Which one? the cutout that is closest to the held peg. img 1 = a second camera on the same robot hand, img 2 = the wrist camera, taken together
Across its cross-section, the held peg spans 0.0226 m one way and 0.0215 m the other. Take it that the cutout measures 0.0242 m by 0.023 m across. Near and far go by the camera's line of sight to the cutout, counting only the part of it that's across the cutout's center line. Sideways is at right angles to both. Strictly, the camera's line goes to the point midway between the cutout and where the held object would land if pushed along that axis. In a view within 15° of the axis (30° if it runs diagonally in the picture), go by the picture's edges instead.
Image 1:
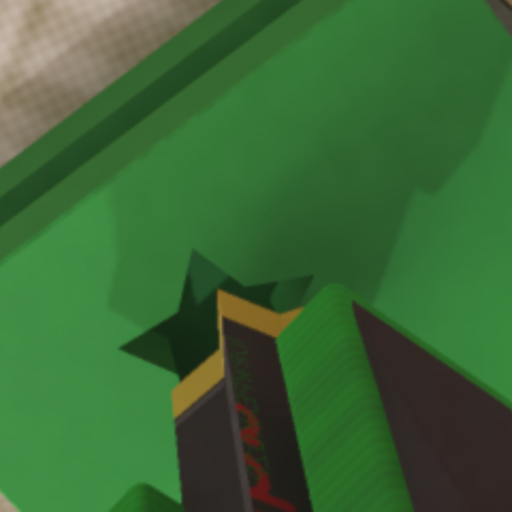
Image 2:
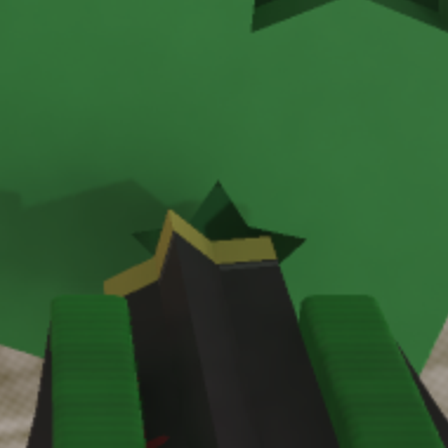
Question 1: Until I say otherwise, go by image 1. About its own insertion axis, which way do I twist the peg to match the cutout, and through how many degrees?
Clockwise, through 15.4 degrees.
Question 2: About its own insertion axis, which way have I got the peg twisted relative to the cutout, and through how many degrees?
Counterclockwise, through 15.4 degrees.
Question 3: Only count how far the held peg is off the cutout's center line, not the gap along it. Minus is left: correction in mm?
-4.3 mm
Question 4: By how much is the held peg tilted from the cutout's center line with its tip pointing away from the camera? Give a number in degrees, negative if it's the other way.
-1.9
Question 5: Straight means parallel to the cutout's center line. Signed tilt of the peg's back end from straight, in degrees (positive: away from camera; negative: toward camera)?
+1.9°
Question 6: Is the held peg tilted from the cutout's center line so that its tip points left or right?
Right
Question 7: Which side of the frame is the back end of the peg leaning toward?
Left
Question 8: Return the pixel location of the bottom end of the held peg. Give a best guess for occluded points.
(274, 357)
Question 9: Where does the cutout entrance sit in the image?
(226, 339)
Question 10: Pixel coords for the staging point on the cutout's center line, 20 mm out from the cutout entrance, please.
(268, 457)
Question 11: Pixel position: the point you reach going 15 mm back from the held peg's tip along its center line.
(295, 459)
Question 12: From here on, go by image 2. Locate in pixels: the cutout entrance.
(217, 261)
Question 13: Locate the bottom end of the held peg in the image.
(191, 275)
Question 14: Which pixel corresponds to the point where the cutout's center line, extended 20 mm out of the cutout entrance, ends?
(225, 362)
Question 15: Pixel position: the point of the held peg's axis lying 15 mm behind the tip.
(210, 358)
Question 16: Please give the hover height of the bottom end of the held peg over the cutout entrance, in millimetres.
6.5
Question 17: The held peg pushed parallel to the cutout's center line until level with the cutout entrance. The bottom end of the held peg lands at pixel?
(190, 246)
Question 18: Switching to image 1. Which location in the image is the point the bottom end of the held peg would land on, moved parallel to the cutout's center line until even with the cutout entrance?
(260, 323)
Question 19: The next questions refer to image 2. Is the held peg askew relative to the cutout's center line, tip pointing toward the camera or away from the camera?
Toward
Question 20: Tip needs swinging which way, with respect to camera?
Away from the camera.
